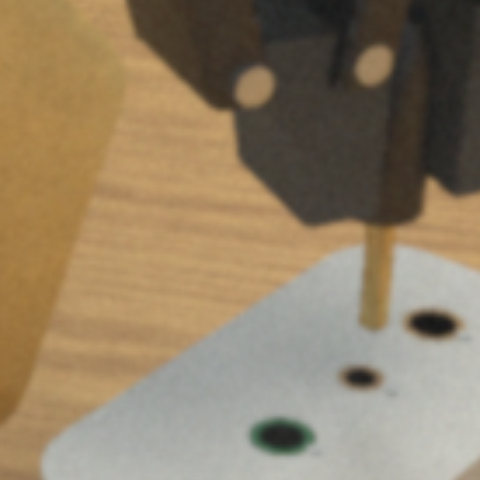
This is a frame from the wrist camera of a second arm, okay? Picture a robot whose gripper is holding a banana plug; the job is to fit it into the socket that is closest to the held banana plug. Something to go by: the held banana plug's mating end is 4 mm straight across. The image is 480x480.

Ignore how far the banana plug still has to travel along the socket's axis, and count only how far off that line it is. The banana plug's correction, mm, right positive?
-0.9 mm
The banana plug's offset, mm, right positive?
0.9 mm
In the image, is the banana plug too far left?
No
